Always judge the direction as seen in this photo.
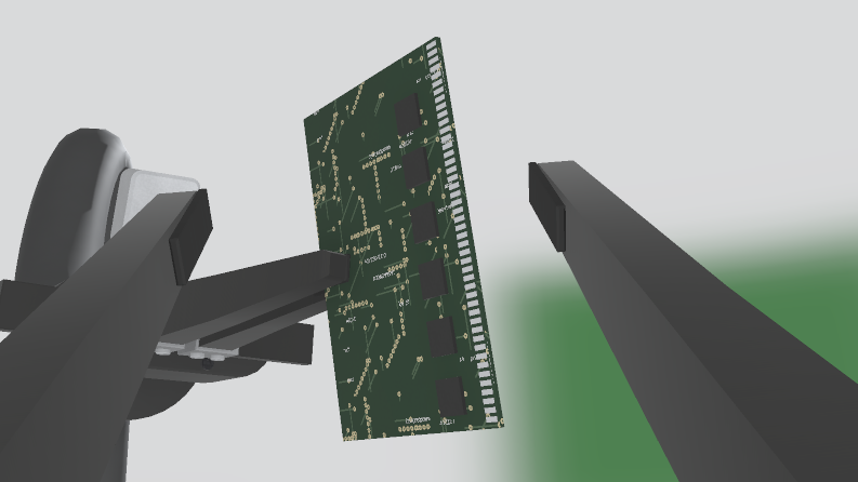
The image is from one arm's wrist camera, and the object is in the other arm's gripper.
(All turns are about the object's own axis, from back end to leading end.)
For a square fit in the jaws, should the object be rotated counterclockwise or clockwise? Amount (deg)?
Clockwise, 12°

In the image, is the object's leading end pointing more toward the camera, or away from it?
Toward

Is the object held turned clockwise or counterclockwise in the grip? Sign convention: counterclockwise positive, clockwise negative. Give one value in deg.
12
